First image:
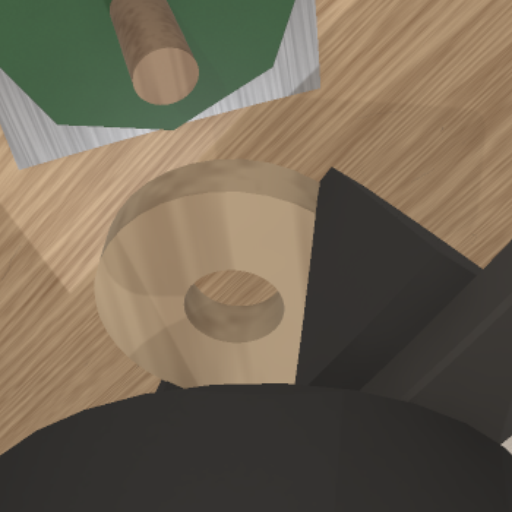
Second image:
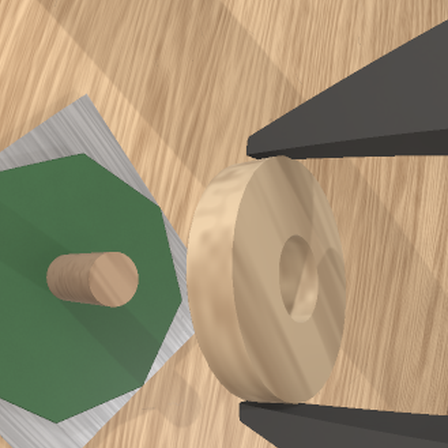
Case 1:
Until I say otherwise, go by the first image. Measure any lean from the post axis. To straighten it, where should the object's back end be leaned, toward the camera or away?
It should be leaned away from the camera.
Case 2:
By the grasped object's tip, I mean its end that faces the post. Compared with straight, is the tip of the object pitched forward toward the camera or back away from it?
The tip is pitched back away from the camera.
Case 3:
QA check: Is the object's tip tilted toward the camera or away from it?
The tip is tilted 11° away from the camera.
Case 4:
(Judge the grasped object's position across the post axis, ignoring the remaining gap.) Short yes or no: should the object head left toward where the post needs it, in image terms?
No
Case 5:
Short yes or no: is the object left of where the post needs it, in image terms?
Yes
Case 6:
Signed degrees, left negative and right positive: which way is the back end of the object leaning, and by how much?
-17°
